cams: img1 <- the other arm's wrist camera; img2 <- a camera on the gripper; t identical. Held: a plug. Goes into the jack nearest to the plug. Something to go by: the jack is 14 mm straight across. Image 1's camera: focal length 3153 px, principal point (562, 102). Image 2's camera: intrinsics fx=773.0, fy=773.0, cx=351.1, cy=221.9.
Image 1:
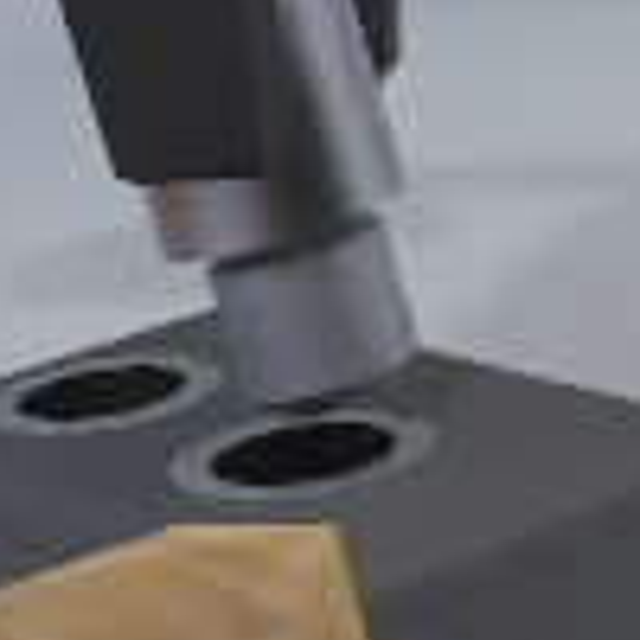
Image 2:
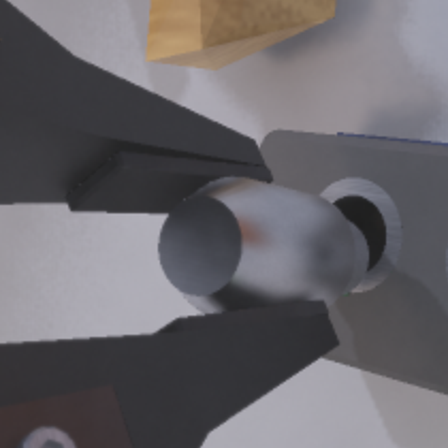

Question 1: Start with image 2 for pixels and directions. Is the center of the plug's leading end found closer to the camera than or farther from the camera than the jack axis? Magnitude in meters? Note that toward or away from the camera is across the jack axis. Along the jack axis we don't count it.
0.0010 m farther
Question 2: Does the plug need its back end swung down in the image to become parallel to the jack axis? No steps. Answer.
yes
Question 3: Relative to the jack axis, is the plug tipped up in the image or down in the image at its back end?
up
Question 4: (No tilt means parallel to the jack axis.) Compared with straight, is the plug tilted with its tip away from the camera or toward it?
It's tilted with its tip away from the camera.
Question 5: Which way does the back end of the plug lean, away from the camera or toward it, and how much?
Toward the camera, 10 degrees.
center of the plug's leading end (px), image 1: (341, 395)
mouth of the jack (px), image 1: (303, 453)
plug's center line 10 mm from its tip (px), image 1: (301, 269)
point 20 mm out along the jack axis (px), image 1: (265, 194)
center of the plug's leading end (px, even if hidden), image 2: (336, 257)
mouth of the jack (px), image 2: (352, 235)
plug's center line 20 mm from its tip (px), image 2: (280, 252)
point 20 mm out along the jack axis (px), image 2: (280, 235)
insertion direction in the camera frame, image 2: [0.55, 0.01, 0.84]
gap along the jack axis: 0.0035 m
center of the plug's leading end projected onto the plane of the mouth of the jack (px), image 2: (347, 256)
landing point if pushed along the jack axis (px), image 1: (347, 439)
